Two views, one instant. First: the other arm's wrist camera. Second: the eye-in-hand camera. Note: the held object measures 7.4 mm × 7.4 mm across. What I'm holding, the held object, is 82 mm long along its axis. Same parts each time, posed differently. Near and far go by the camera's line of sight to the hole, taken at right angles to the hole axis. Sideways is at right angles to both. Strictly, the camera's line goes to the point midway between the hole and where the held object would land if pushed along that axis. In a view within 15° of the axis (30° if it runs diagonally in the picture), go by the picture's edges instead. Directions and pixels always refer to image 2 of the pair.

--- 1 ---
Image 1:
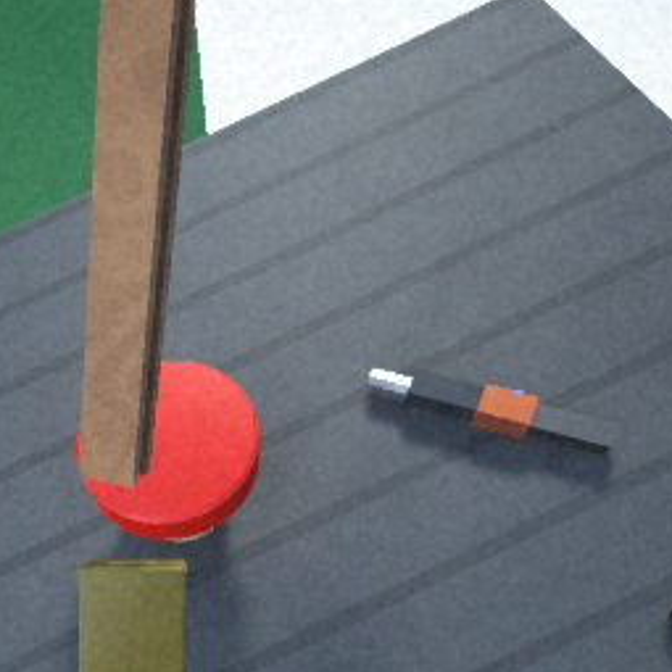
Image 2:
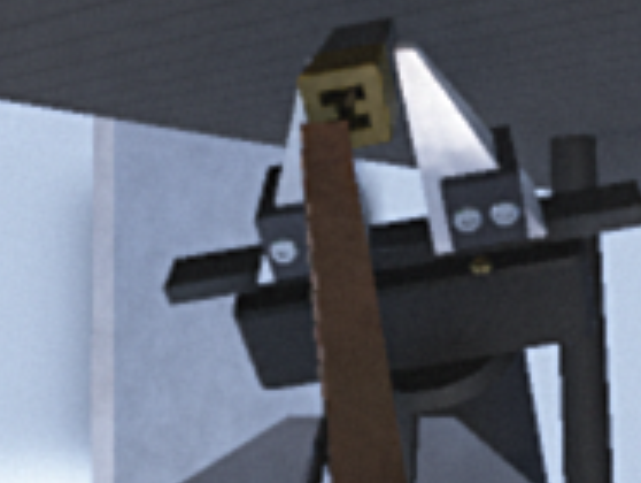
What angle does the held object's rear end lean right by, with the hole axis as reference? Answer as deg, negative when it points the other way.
18
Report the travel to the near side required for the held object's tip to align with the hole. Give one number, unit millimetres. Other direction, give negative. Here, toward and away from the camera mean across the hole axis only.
3
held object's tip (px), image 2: (323, 141)
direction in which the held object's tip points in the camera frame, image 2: [-0.19, -0.62, 0.76]

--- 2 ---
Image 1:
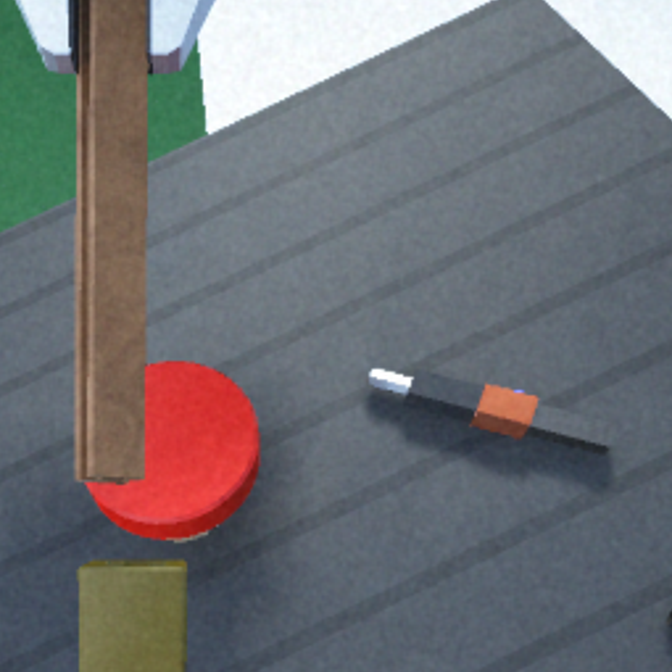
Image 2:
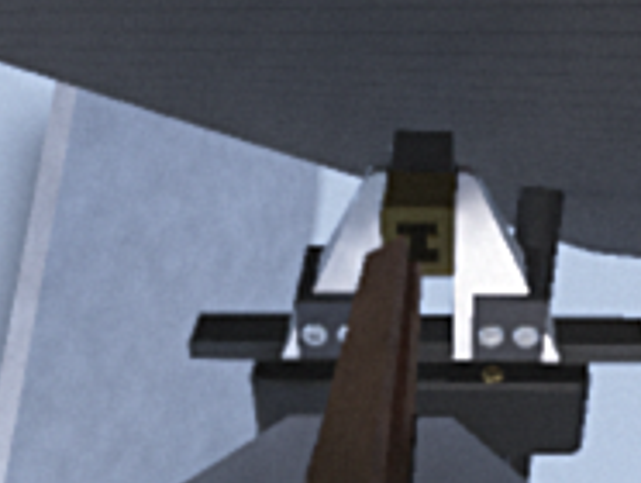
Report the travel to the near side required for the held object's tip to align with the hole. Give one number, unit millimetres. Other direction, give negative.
-1
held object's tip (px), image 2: (394, 262)
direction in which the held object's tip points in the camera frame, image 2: [-0.01, -0.25, 0.97]

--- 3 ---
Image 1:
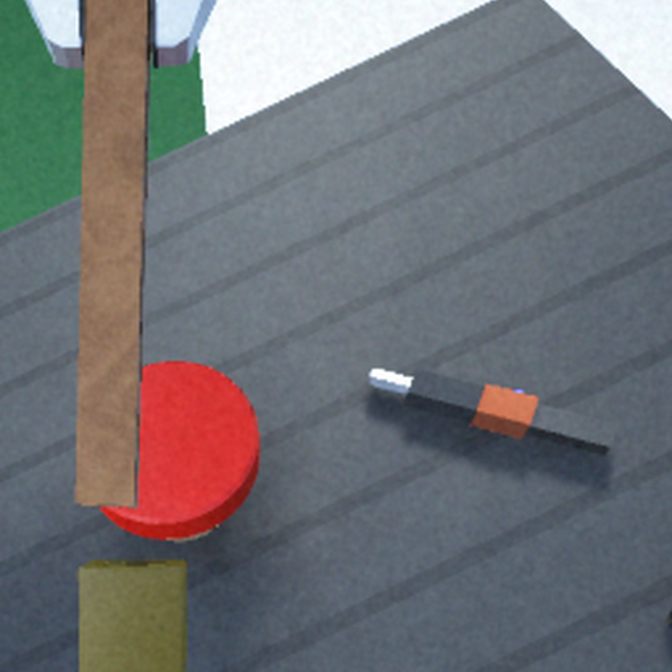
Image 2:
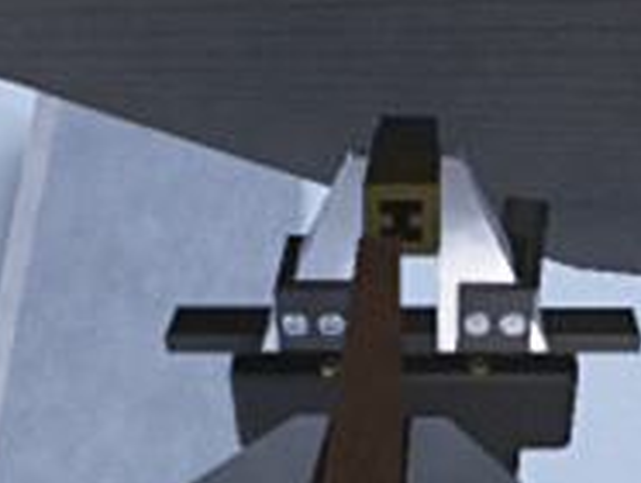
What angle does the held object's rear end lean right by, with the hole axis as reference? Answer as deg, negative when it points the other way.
1
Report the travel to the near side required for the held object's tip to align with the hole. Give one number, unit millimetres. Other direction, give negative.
4
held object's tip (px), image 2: (379, 256)
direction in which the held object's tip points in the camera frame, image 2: [-0.06, -0.27, 0.96]

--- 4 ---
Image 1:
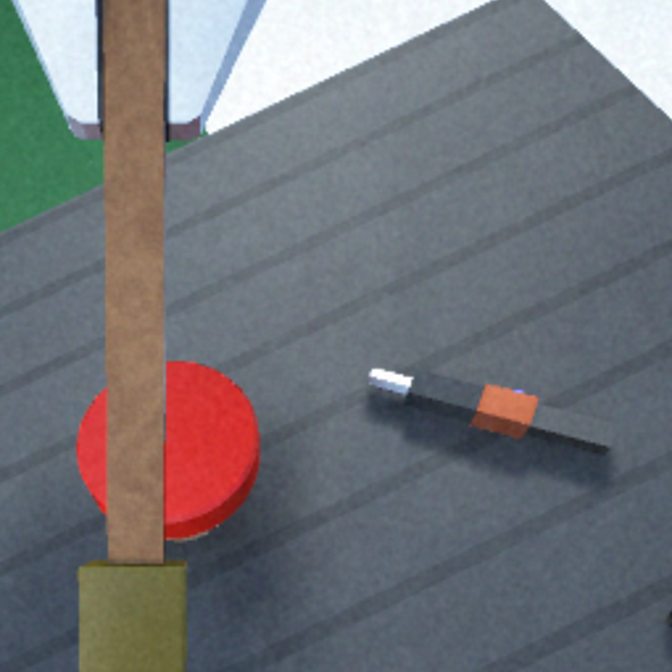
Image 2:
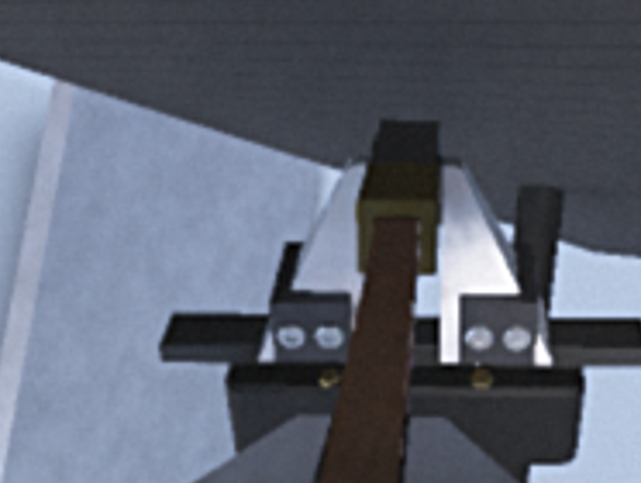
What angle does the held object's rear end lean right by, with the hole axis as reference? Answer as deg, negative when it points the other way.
0
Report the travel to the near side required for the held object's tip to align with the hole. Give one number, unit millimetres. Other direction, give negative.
0
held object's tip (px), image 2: (398, 239)
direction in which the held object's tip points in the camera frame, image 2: [-0.01, -0.32, 0.95]

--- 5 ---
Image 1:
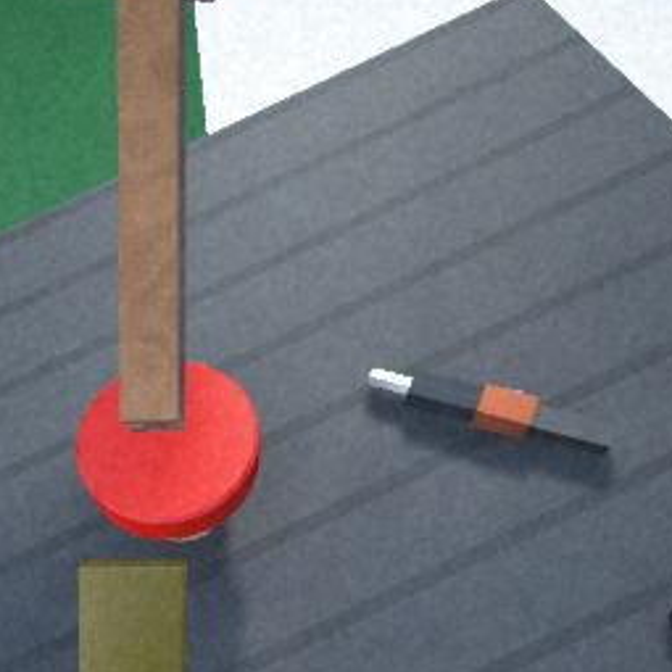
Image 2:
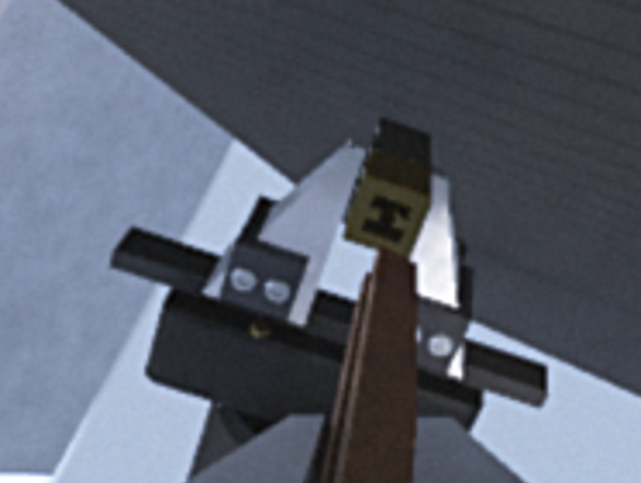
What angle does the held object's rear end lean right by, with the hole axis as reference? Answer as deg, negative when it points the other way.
0
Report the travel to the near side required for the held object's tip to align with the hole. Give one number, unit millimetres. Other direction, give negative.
3
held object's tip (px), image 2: (389, 272)
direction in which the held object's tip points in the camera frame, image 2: [-0.03, -0.21, 0.98]

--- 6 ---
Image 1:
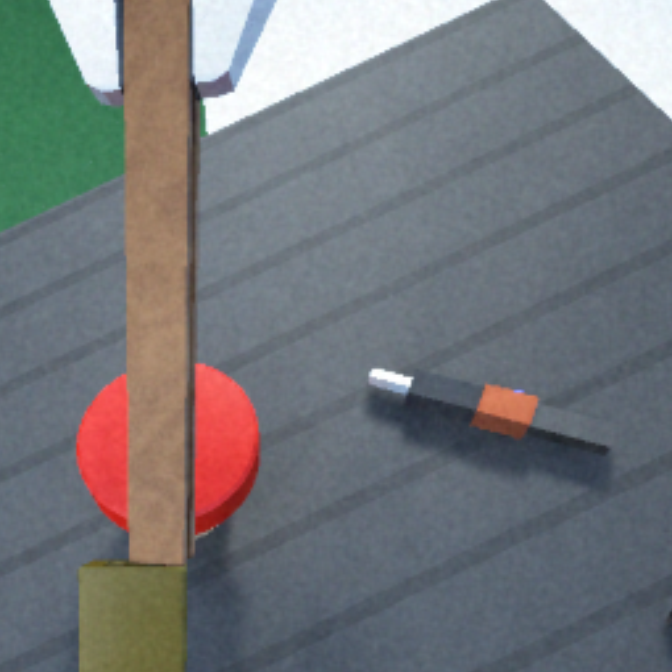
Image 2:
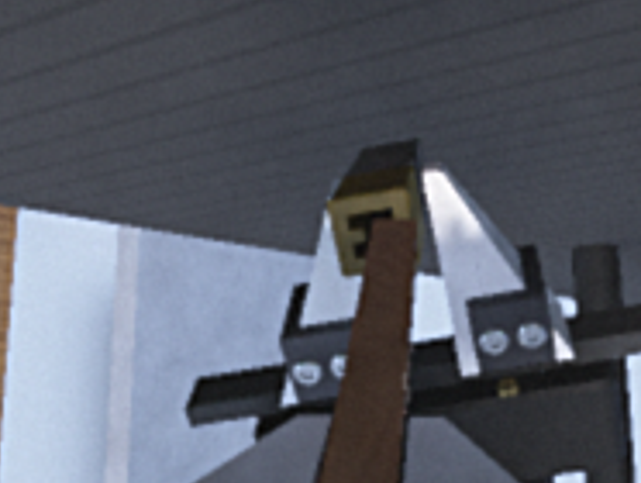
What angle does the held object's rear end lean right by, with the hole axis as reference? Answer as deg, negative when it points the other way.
3
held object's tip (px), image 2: (395, 239)
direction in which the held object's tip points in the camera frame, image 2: [-0.01, -0.32, 0.95]
